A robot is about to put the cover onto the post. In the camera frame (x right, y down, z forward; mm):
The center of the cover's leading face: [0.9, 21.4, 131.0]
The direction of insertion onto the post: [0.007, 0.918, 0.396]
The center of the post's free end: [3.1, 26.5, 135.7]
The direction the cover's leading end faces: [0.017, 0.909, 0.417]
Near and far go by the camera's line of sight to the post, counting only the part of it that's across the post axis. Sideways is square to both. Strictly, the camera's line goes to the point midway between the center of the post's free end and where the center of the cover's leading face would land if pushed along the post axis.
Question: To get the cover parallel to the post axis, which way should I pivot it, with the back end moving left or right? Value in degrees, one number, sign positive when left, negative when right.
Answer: -1

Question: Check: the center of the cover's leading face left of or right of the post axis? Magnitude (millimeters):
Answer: left, 2.1 mm

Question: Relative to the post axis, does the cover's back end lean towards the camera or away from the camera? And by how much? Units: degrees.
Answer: towards, 1°

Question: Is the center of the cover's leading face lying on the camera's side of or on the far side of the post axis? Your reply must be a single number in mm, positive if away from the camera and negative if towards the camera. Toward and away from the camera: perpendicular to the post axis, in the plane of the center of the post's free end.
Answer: -2.3
